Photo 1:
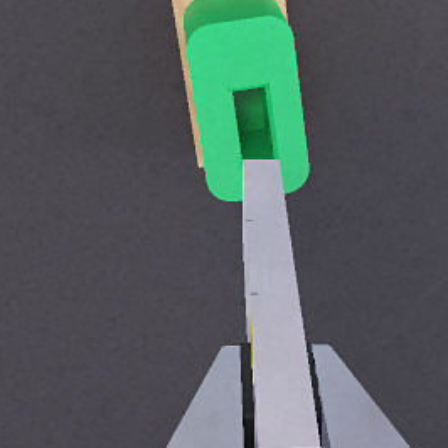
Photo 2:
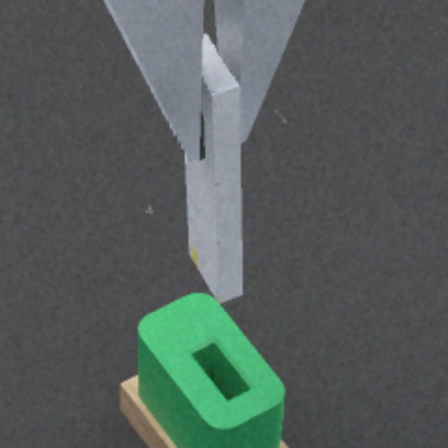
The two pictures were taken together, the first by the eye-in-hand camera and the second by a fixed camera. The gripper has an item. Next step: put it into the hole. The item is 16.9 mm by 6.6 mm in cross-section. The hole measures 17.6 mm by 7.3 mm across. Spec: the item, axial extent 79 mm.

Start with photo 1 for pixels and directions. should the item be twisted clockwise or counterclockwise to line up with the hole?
counterclockwise
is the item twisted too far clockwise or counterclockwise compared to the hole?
clockwise
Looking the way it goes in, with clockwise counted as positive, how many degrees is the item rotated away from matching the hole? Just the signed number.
+7
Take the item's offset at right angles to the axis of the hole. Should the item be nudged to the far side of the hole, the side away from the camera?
Yes
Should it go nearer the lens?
No
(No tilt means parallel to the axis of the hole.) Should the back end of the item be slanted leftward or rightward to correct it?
It should be slanted rightward.
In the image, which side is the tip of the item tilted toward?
Right
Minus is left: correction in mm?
2.4 mm
